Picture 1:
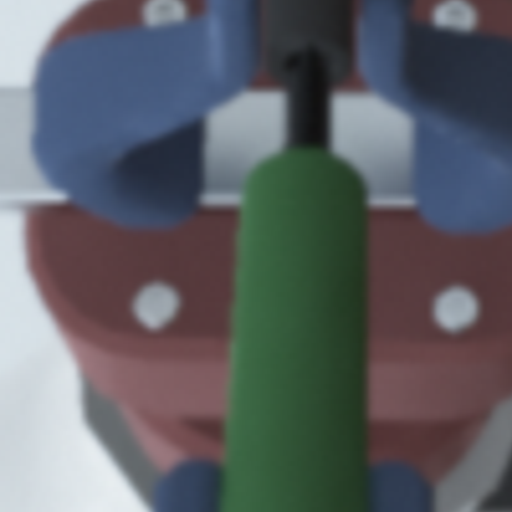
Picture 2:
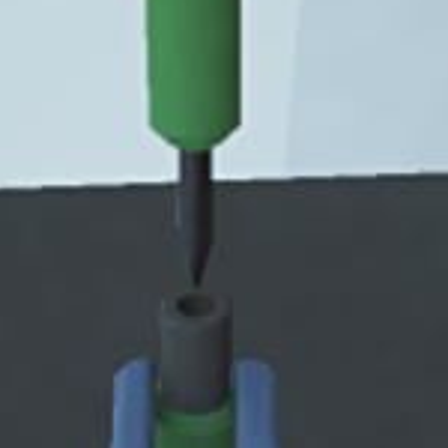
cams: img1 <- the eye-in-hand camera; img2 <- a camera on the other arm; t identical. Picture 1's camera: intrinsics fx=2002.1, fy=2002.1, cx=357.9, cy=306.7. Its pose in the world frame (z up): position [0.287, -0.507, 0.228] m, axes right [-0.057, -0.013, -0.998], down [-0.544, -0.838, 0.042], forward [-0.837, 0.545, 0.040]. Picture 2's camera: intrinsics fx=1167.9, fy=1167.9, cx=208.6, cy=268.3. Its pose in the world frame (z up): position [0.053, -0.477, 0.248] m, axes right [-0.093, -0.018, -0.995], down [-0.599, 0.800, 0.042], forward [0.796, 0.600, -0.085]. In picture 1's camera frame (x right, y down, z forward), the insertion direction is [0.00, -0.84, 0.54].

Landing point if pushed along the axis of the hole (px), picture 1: (310, 43)
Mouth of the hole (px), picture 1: (309, 66)
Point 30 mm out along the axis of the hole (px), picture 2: (195, 61)
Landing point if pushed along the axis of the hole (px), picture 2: (196, 288)
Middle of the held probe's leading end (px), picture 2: (196, 287)
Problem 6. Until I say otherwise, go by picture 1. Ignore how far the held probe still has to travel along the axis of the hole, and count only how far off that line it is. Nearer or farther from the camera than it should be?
nearer
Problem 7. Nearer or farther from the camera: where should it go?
farther
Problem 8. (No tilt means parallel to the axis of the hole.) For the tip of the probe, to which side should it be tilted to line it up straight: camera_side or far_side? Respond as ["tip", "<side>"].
["tip", "camera_side"]
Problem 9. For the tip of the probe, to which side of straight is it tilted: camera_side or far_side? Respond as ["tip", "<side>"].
["tip", "far_side"]
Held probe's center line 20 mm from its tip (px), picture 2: (194, 117)
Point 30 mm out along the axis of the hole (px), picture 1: (304, 363)
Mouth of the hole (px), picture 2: (196, 305)
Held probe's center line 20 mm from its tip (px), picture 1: (305, 202)
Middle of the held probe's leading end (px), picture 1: (310, 45)
